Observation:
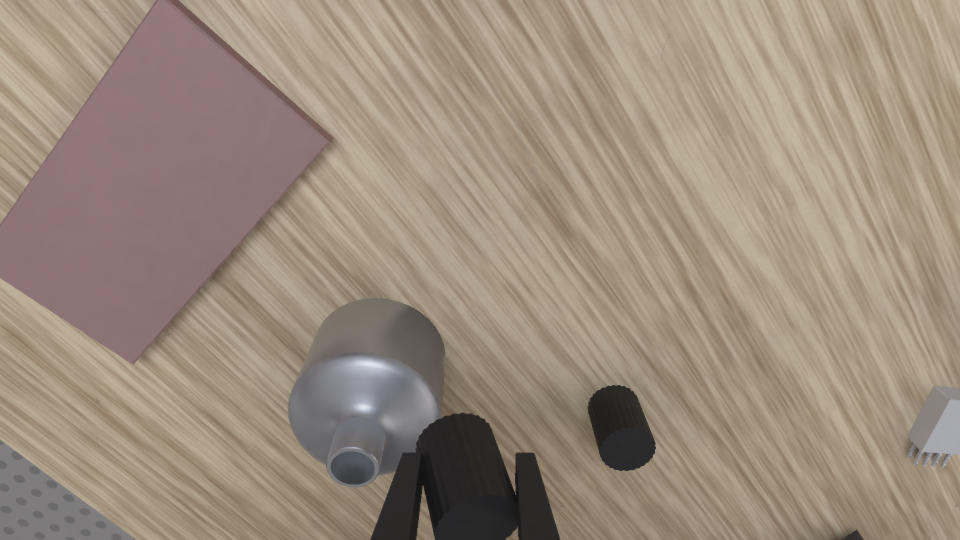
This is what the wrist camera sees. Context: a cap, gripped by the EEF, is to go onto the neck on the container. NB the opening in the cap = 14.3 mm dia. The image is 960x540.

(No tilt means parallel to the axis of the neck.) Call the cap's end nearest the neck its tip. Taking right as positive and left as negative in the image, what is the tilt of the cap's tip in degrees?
-15°
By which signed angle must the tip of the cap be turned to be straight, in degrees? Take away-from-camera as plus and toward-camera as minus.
+4°
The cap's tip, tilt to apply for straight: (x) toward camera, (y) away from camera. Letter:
y
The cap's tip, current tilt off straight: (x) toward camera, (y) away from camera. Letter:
x
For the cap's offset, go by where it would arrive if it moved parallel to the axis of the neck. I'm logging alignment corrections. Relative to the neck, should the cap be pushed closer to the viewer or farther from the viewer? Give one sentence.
It should be pushed farther from the viewer.
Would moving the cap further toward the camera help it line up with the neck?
No
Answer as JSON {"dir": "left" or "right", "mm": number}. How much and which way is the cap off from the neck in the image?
{"dir": "right", "mm": 23}
